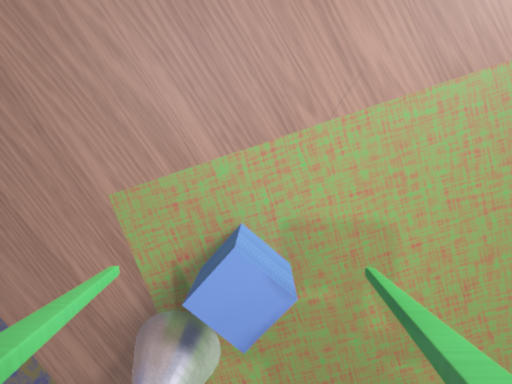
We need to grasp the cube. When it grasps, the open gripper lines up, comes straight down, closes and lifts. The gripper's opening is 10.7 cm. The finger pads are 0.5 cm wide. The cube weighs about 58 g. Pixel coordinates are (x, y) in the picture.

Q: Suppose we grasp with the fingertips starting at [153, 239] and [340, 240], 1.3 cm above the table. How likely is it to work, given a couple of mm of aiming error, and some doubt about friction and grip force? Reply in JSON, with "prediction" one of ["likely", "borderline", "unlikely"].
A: {"prediction": "unlikely"}
